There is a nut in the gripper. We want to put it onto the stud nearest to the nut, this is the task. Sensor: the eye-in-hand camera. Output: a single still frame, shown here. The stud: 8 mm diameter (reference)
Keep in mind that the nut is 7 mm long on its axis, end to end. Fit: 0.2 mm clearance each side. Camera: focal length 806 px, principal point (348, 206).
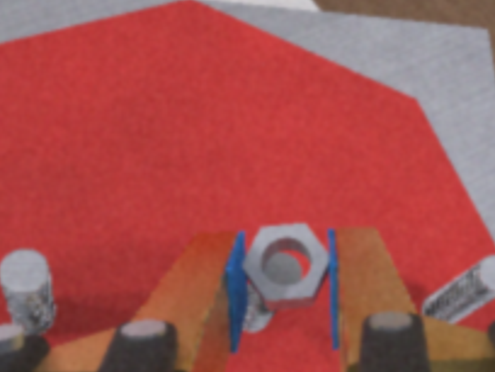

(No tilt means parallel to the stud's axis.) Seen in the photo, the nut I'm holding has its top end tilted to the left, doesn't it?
Yes
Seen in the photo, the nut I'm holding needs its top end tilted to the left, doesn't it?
No
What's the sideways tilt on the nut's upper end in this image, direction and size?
Left, 16°
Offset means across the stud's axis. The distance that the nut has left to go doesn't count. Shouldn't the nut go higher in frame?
Yes
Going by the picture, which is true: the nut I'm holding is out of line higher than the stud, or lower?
lower
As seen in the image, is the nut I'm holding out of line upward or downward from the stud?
downward
